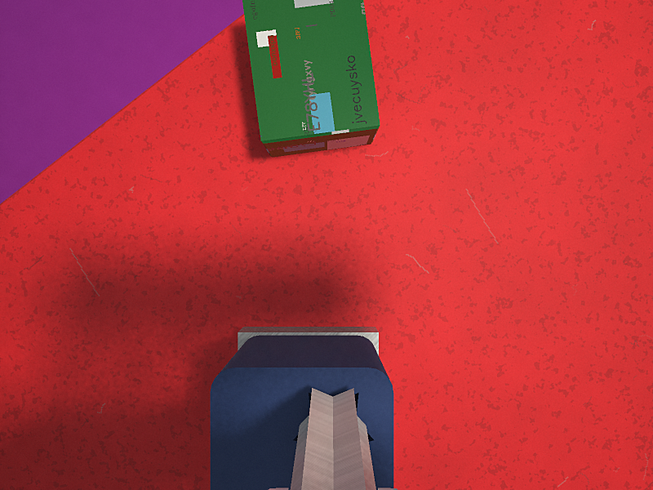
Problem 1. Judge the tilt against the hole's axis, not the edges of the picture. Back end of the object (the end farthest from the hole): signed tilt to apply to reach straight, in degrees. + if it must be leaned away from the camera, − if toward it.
-6°

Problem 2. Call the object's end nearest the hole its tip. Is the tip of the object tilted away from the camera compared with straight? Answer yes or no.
no

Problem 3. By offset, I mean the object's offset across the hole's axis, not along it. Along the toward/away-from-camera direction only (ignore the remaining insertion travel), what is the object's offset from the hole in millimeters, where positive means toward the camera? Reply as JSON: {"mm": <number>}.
{"mm": 5.7}

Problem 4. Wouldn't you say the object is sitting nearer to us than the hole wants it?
Yes
